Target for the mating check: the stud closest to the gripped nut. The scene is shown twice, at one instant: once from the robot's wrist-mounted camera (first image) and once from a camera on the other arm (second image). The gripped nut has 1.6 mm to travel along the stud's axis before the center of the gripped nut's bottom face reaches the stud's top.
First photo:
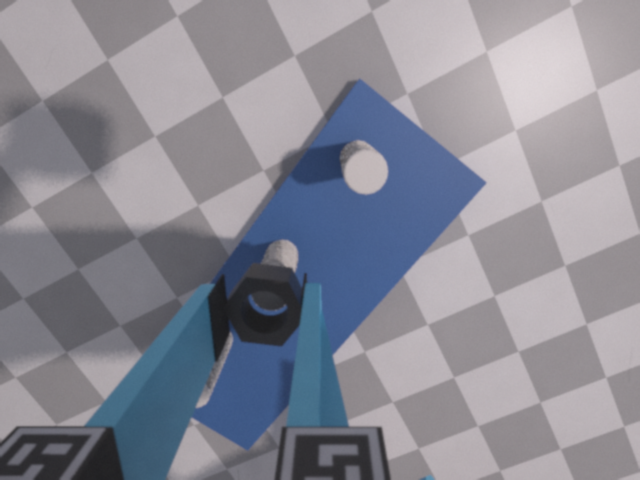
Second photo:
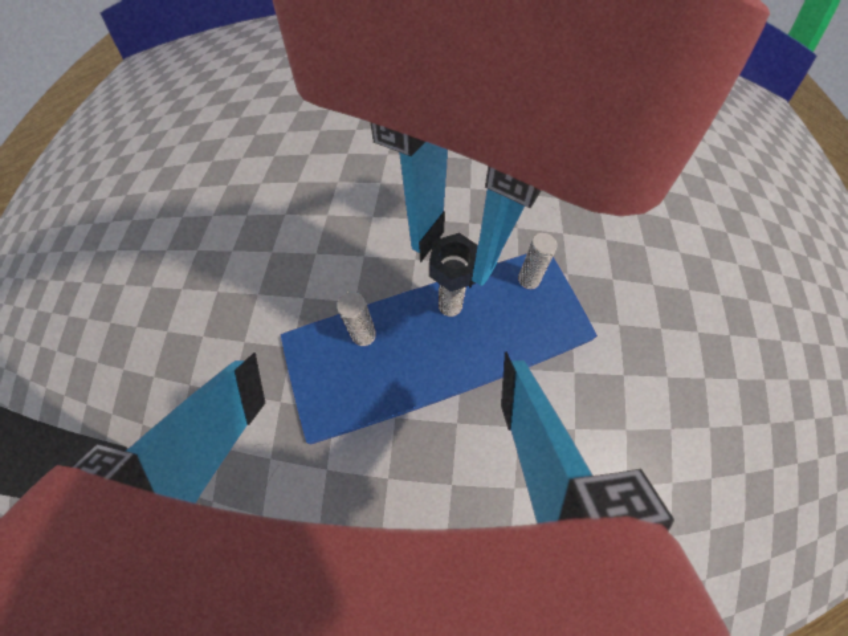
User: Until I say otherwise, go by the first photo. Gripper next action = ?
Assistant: It's lined up and straight, so push it straight on.
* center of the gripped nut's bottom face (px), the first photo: (269, 295)
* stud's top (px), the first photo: (270, 293)
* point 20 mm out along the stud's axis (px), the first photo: (262, 319)
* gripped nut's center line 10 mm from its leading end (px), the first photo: (265, 308)
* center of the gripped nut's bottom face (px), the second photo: (454, 268)
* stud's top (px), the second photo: (454, 270)
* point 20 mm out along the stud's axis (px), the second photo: (456, 249)
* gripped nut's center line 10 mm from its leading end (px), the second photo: (455, 258)
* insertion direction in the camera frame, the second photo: [0.01, 0.41, 0.91]
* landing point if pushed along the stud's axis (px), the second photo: (454, 270)
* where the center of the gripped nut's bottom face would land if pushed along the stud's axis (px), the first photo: (270, 293)
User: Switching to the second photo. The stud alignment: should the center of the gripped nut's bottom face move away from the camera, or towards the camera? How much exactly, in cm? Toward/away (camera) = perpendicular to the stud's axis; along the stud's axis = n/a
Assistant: 0.0 cm
